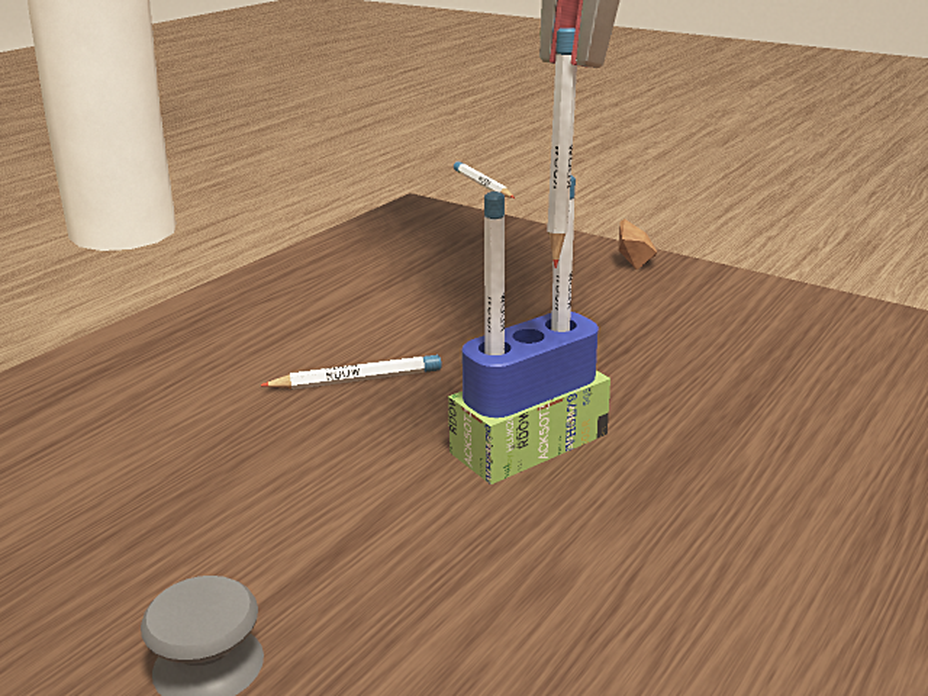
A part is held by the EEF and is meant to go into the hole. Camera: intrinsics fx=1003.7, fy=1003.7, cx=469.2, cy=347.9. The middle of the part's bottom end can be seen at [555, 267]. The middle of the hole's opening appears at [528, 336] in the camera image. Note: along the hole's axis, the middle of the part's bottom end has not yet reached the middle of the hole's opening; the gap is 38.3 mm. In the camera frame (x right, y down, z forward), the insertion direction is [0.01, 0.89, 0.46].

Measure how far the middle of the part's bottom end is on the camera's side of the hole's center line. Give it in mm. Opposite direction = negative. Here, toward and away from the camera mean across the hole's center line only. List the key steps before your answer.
Leading end at [555, 267], hole at [528, 336]
Gap along the axis ≈ 38.3 mm
Pushed straight in, it lands at [553, 350]
Its miss has a component of 14.2 px closer to the camera
Scale that way ≈ 1.06 px/mm
Offset = 14.2 / 1.06 = 13.4 mm
Answer: 13.4
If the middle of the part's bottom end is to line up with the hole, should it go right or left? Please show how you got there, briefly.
Leading end at [555, 267], hole at [528, 336]
Gap along the axis ≈ 38.3 mm
Pushed straight in, it lands at [553, 350]
Its miss has a component of 25.0 px right
Scale that way ≈ 2.32 px/mm
Offset = 25.0 / 2.32 = 10.8 mm
Answer: left
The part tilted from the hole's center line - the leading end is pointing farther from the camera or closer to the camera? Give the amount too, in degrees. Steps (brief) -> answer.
If it were straight, the part would be seen about 67° from end-on
It's seen about 75° from end-on
Its top leans 75 - 67 = 8° farther from the camera, so its leading end points closer to the camera
Answer: closer, 8 deg
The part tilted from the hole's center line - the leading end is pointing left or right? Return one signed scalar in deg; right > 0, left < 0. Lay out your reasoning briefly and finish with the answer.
Leading end at [555, 267]
50 mm back along its center line: [562, 144]
If it were straight, that would be at [558, 148]
The difference has a component of 3.3 px right
At about 2.58 px/mm, that's 3.3 / 2.58 = 1.3 mm
Its top leans asin(1.3 / 50) = 1° that way, so its leading end points left
Answer: -1
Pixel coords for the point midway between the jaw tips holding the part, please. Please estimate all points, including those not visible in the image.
[570, 65]
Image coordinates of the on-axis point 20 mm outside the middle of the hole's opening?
[529, 294]
